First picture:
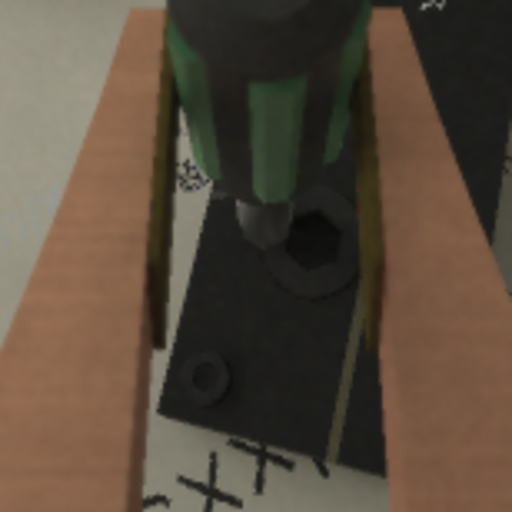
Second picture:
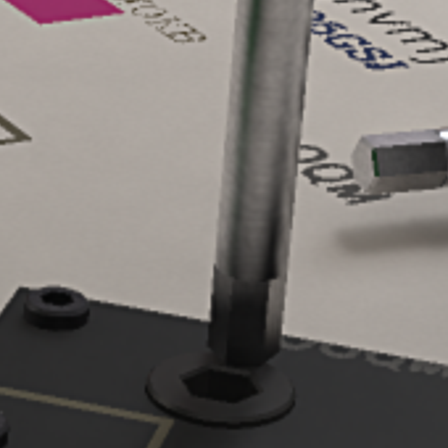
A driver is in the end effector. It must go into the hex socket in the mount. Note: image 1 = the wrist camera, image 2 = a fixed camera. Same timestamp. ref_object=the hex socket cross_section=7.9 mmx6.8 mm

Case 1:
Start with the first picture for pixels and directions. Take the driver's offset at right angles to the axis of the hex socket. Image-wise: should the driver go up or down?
Down
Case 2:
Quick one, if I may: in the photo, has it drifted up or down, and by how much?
Up, 2.2 mm
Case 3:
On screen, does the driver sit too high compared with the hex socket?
Yes
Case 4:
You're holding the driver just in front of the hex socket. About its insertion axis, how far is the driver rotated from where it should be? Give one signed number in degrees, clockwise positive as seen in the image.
-14°
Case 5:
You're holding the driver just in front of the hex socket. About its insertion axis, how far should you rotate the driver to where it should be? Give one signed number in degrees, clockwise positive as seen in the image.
+14°
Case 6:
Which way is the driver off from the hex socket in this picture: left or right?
left
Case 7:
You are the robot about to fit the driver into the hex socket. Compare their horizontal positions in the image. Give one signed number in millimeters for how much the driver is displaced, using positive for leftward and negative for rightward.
+6.6 mm
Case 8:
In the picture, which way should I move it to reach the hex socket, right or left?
right
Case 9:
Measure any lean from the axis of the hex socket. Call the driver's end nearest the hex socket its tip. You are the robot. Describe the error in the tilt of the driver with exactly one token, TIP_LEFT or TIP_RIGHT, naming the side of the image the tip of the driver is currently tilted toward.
TIP_LEFT
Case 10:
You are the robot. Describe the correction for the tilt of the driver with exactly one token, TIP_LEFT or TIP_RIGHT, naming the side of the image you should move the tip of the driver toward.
TIP_RIGHT
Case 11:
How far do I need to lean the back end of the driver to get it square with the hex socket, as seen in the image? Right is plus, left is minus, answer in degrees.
-3°
